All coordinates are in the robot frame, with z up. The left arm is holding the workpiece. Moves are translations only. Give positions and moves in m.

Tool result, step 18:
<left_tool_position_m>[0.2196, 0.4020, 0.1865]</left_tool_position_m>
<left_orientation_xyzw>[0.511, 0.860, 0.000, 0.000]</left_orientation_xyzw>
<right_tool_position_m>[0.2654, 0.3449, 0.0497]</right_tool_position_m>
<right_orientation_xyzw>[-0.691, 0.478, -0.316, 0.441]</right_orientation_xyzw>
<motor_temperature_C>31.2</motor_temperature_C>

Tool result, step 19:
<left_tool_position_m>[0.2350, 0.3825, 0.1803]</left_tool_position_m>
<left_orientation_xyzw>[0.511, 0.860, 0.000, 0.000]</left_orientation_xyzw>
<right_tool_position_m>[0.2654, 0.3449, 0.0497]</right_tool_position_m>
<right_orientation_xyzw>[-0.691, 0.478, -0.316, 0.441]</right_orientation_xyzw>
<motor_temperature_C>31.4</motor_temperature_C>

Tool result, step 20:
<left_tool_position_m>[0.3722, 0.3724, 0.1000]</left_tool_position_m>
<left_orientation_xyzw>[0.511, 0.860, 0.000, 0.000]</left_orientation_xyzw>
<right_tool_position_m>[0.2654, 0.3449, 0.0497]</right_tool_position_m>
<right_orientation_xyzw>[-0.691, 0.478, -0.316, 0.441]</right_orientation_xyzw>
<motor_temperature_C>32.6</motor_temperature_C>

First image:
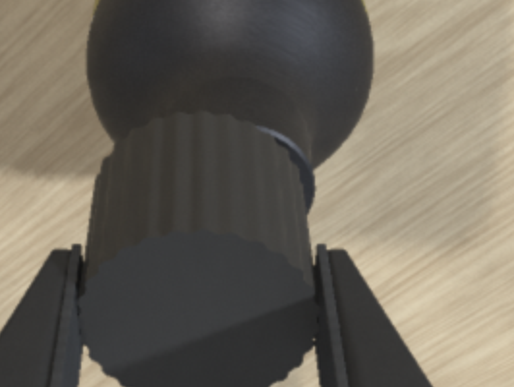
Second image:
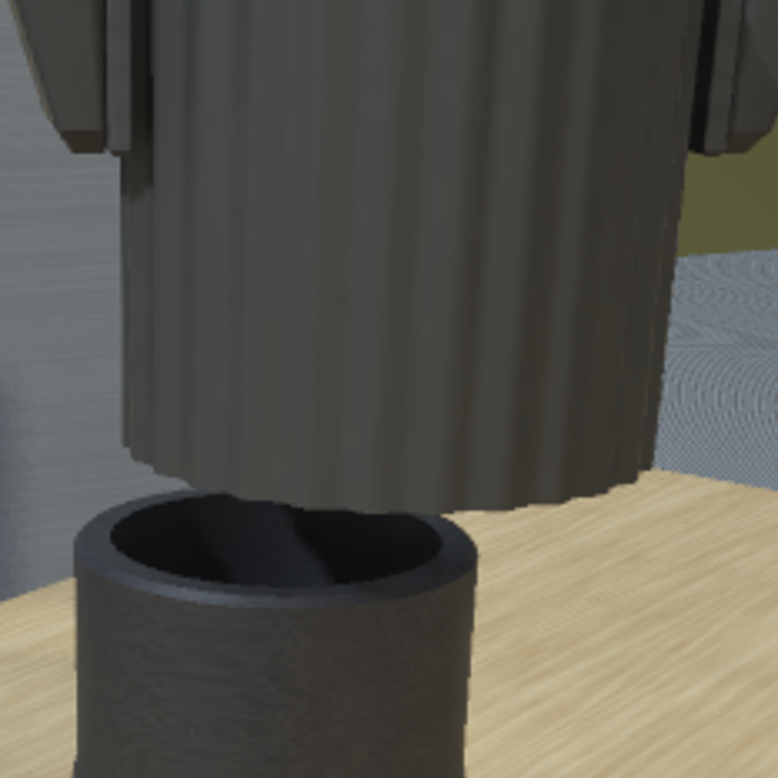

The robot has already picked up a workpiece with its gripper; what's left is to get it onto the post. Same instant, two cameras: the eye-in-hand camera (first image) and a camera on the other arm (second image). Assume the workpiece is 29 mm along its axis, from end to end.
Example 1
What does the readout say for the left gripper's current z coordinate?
0.1000 m
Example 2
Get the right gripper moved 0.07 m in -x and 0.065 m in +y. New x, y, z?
[0.1954, 0.4099, 0.0497]
